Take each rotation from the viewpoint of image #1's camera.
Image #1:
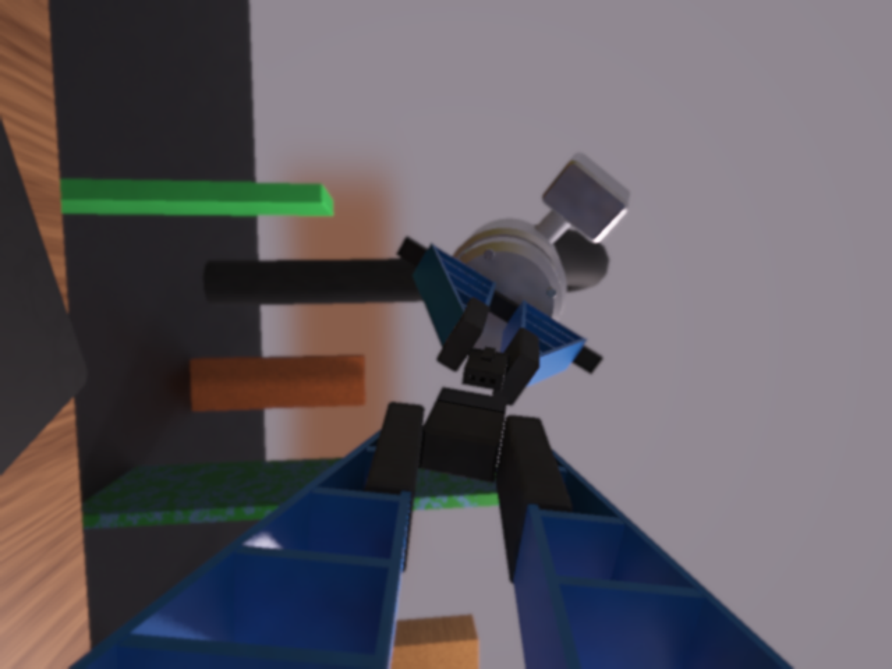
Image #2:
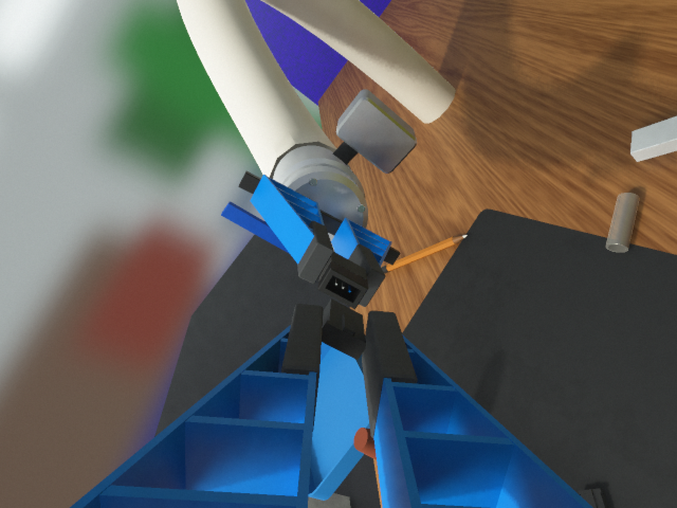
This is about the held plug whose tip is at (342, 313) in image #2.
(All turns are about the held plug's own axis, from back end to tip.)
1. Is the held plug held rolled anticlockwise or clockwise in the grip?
anticlockwise
